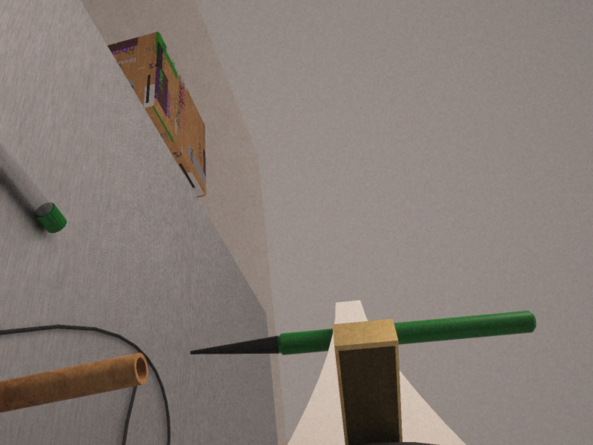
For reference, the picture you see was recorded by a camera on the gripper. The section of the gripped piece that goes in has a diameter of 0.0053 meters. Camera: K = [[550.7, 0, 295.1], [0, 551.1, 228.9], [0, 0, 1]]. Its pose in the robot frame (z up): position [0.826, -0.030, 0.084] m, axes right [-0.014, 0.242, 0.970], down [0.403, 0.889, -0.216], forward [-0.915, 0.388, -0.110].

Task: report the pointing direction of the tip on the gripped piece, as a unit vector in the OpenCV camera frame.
[-0.99, 0.10, 0.06]
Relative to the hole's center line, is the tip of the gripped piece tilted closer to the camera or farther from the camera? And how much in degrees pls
4° closer
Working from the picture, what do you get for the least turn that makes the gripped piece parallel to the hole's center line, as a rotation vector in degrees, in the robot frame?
[7, 0, 0]
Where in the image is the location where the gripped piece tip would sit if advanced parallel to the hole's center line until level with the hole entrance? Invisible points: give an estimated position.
(155, 359)
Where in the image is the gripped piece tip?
(190, 352)
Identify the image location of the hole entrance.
(141, 368)
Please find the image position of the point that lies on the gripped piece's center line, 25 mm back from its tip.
(272, 345)
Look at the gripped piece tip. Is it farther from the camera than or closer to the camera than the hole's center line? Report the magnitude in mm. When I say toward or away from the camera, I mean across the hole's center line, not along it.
11 mm farther
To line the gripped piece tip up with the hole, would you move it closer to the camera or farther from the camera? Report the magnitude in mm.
11 mm closer
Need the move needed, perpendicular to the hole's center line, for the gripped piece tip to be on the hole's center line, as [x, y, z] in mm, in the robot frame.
[9.9, -4.5, 0.0]
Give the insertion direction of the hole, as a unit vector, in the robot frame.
[0.00, 0.00, -1.00]
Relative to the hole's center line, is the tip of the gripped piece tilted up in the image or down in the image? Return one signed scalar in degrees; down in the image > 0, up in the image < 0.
-6
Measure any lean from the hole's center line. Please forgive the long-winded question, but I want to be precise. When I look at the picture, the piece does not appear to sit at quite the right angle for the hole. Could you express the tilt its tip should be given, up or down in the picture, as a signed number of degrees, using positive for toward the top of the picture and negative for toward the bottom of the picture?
-6°
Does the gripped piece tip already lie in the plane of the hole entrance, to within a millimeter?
No
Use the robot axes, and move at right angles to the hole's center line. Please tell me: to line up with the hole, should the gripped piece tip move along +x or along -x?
+x
